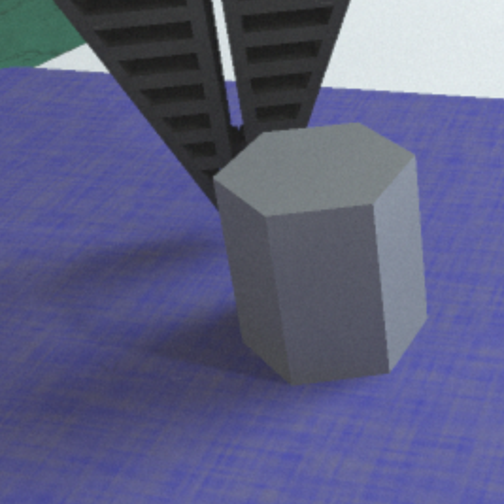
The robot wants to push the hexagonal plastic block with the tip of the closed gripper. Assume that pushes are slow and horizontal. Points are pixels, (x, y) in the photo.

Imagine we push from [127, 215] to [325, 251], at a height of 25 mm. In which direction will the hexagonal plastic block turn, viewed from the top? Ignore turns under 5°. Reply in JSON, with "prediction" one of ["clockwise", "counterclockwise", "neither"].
{"prediction": "counterclockwise"}
